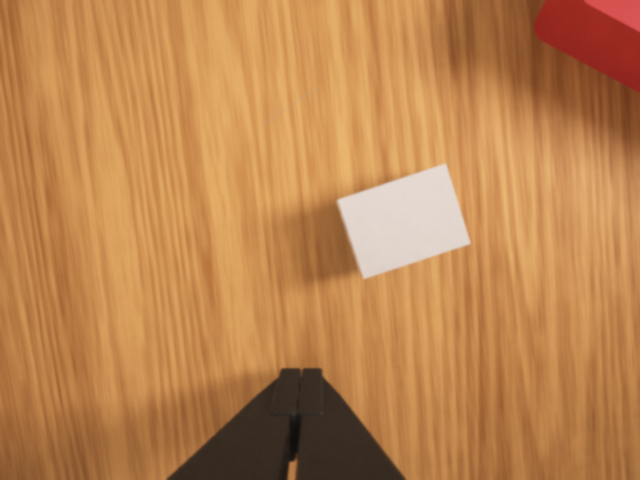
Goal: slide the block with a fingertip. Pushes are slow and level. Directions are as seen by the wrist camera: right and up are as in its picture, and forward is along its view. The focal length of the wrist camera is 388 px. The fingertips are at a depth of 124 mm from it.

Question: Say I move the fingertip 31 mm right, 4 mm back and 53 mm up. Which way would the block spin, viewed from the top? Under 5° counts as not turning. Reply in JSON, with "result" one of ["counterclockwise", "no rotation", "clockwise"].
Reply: {"result": "clockwise"}
